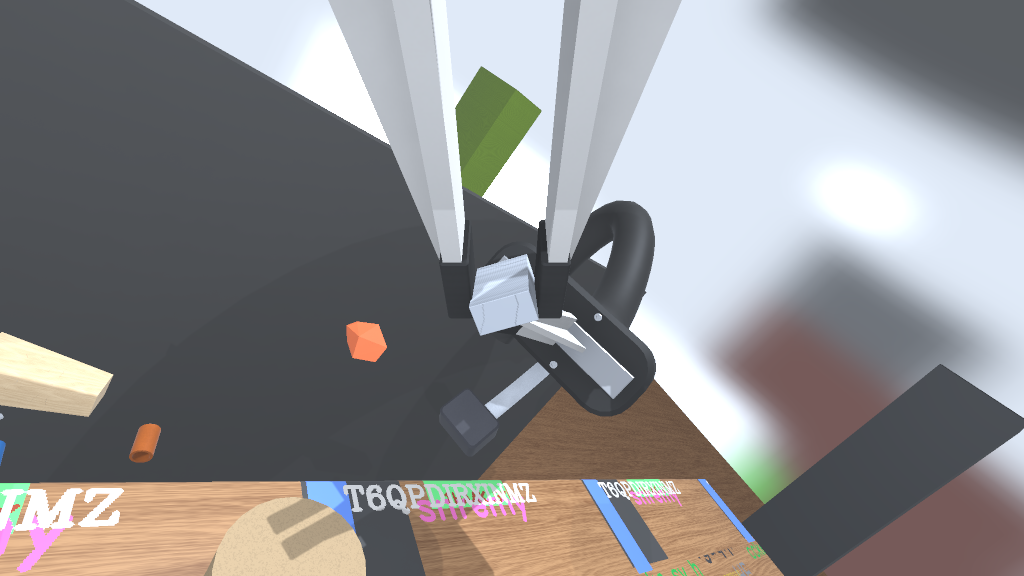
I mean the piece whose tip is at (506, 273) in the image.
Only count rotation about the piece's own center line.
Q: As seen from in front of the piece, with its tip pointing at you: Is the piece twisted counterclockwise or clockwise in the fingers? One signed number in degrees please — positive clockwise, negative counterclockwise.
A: 18
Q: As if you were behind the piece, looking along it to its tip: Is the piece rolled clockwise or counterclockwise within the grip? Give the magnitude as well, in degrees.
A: 18° counterclockwise
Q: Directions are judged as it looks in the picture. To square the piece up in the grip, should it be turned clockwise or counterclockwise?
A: Clockwise
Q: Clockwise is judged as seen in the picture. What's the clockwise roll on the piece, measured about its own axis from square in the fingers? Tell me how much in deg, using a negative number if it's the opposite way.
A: -18
